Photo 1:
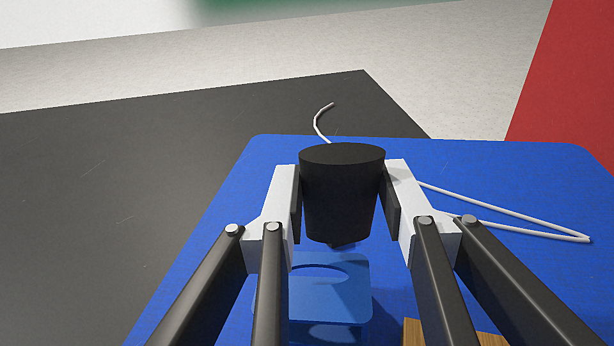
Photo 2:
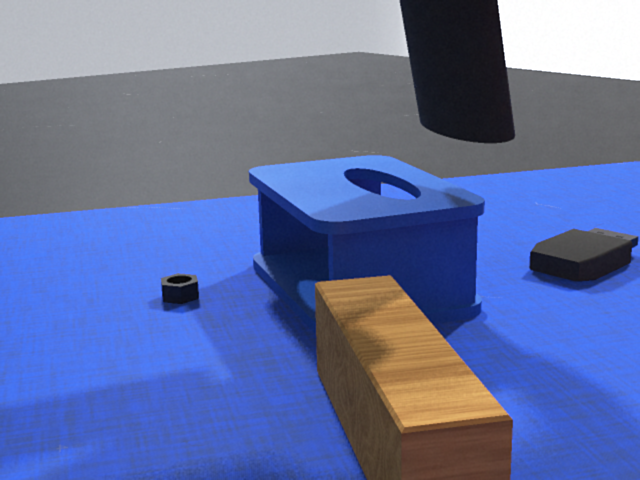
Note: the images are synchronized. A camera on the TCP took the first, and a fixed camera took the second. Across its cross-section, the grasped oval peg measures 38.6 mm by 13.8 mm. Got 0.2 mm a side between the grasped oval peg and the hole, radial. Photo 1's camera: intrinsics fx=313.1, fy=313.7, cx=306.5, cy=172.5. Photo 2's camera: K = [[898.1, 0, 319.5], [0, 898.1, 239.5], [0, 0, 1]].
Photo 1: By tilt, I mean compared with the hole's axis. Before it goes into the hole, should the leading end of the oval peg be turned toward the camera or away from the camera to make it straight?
toward

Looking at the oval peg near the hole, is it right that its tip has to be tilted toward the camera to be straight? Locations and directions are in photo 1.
Yes
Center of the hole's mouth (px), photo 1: (316, 274)

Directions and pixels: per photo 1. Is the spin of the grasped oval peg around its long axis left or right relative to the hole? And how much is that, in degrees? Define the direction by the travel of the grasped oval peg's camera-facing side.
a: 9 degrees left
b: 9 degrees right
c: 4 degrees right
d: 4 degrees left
c
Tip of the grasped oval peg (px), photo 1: (337, 233)
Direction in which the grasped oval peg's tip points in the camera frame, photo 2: [0.20, 0.90, 0.39]
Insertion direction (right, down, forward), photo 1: [0.07, 0.80, 0.59]
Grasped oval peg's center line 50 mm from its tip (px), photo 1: (340, 180)
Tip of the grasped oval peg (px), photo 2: (464, 127)
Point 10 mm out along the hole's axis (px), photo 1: (315, 263)
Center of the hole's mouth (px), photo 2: (380, 182)
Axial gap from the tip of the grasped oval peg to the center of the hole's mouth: 15.3 mm
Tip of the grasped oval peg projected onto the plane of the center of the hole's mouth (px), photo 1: (338, 250)
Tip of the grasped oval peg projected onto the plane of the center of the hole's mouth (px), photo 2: (463, 185)

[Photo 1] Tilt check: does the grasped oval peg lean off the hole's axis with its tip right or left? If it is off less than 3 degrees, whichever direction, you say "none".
none

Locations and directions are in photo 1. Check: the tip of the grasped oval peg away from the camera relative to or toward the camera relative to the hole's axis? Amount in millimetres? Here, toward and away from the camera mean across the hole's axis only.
Away, 17.1 mm

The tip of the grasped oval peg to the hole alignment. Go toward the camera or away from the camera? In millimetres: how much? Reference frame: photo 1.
Toward, 17.1 mm

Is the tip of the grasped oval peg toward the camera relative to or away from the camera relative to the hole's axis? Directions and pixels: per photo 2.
Toward

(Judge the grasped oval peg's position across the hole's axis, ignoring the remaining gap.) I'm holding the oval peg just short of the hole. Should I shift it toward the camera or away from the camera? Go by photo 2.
I should shift it away from the camera.
